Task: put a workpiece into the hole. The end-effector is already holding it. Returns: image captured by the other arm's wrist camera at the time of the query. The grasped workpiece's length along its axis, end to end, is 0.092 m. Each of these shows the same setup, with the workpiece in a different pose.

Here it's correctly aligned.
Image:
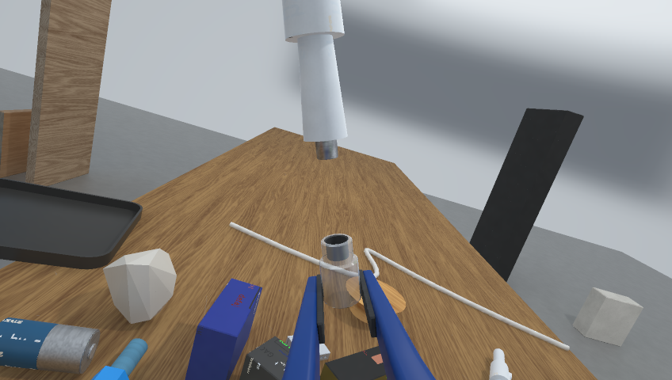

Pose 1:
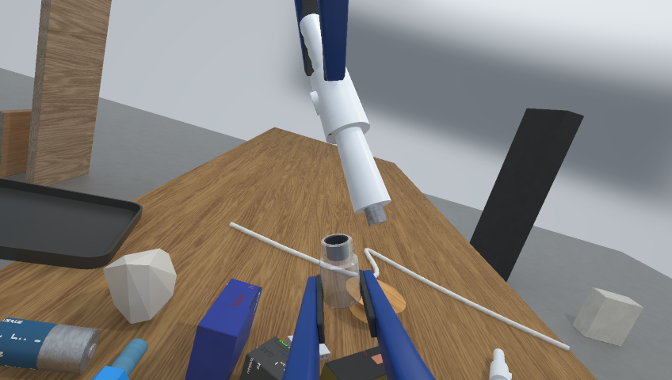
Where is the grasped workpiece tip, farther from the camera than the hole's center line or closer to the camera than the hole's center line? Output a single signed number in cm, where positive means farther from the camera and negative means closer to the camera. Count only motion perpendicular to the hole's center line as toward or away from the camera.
+0.70
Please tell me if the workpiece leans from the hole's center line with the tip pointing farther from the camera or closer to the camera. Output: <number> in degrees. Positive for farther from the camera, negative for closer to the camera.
-28
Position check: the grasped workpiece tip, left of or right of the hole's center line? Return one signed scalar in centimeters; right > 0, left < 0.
+1.58
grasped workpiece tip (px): (378, 223)
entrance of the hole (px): (336, 239)
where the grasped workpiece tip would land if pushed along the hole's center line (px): (378, 228)

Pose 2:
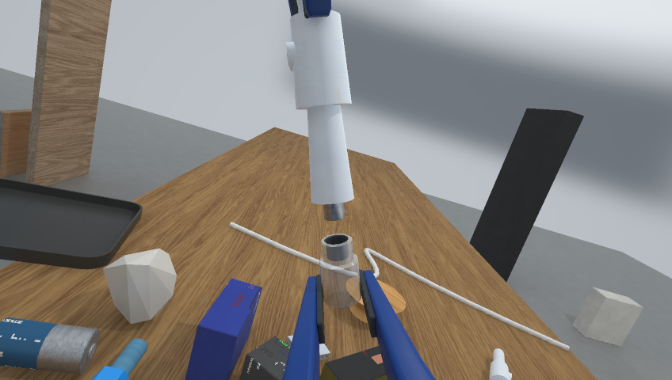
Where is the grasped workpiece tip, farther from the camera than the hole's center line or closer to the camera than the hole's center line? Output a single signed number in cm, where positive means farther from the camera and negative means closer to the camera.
-0.23
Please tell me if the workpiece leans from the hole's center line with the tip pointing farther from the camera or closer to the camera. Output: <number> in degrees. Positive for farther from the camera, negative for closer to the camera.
-5
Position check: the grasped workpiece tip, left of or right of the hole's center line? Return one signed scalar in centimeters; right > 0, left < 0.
+0.02
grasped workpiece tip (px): (334, 218)
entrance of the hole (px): (336, 239)
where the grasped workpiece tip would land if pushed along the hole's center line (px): (337, 241)

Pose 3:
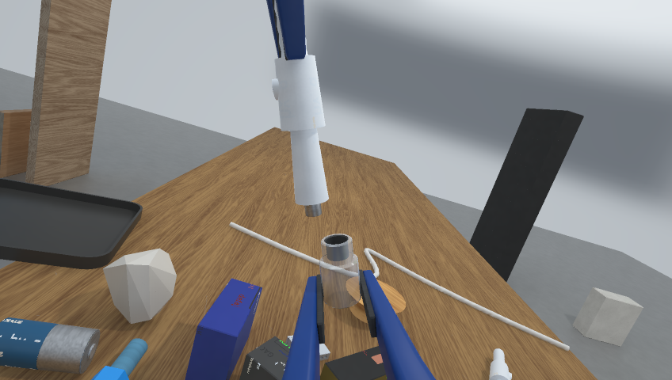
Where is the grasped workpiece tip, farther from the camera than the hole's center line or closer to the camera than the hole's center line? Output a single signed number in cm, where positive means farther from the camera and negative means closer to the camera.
+3.05
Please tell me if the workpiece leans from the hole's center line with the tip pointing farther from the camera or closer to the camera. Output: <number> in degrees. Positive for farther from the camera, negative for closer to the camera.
0
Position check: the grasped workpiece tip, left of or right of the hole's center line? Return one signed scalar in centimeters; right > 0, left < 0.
-0.77
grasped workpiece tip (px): (313, 214)
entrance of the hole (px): (336, 239)
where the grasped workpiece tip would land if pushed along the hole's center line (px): (313, 214)

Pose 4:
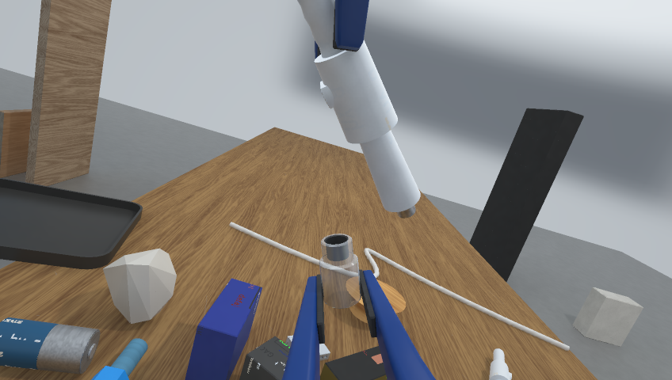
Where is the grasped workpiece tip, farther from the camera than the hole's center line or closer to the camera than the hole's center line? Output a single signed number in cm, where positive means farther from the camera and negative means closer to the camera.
+1.37
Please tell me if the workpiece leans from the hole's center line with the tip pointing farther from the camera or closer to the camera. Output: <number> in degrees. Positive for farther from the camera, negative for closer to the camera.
+18
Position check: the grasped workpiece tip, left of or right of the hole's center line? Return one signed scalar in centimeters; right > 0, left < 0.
+2.68
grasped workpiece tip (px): (406, 212)
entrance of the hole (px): (336, 239)
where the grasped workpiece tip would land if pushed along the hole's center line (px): (407, 220)

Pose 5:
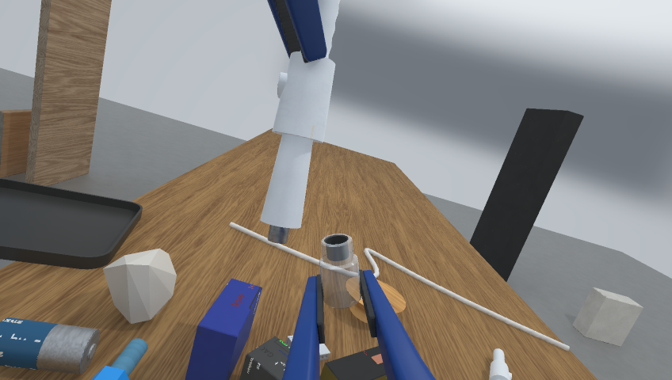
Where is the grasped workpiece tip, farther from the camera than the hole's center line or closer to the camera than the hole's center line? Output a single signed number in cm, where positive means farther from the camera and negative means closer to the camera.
+0.28
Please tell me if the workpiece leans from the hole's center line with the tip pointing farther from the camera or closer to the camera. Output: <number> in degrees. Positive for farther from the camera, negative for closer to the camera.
-10
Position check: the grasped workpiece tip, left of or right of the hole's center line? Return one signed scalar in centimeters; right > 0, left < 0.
-2.10
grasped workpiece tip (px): (277, 241)
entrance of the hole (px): (336, 239)
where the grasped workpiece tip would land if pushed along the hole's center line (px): (277, 244)

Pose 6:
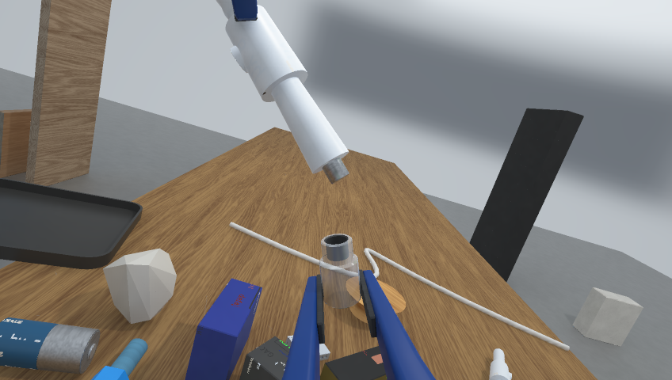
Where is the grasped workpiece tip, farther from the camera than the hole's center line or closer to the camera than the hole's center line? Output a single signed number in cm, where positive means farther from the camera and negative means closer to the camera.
+0.11
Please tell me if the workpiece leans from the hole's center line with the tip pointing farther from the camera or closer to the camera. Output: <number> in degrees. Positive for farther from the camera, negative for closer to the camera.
-18
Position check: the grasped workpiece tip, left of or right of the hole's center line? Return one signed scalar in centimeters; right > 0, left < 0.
+0.37
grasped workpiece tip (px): (340, 179)
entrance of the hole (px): (336, 239)
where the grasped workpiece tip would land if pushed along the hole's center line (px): (346, 237)
